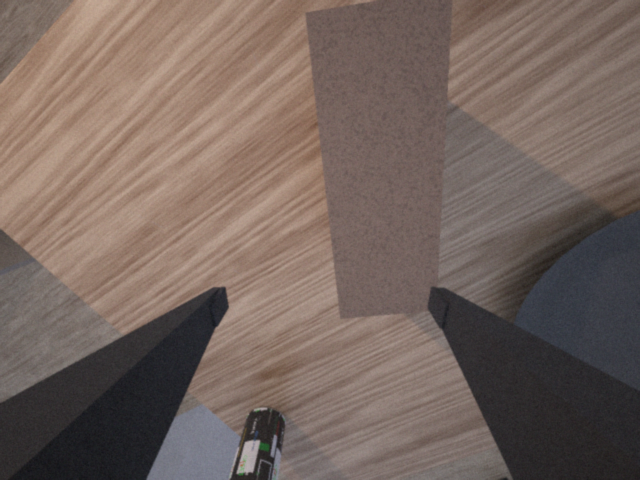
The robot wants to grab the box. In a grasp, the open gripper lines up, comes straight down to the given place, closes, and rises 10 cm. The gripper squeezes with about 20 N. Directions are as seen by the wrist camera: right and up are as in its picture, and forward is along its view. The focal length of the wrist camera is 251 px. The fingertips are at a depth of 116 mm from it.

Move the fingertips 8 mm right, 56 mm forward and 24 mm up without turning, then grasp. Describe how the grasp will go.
A finger hits the box on the way in.

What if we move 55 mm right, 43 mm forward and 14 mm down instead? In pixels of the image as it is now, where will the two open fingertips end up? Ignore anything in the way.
(339, 303) and (486, 304)

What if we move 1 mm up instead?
(227, 293) and (428, 293)

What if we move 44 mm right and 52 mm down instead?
(322, 408) and (525, 411)

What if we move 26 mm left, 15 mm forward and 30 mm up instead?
(187, 232) and (365, 231)

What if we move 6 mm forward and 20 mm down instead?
(232, 333) and (423, 335)

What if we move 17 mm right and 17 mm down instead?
(263, 332) and (464, 333)

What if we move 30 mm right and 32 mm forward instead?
(297, 284) and (455, 284)
